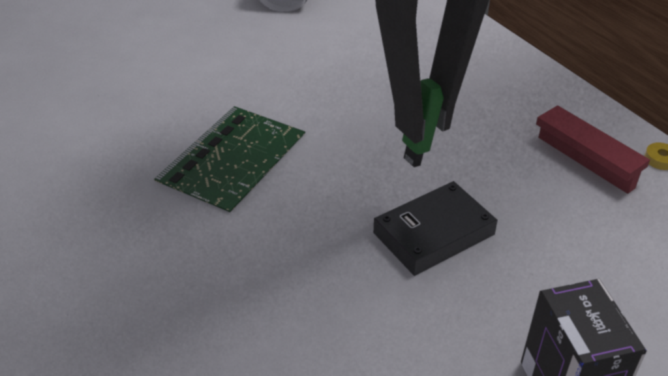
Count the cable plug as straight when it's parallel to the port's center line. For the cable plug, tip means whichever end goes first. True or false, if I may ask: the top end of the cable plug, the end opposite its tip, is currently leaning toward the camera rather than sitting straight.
False
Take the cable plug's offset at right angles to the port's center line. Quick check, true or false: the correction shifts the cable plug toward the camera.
True
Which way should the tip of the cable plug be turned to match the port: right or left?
Right
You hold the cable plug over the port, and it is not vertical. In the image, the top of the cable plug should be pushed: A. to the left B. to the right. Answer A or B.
A
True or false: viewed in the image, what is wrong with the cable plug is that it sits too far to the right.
False
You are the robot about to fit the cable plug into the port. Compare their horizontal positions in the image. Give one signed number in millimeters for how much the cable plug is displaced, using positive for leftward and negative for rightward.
+1.8 mm
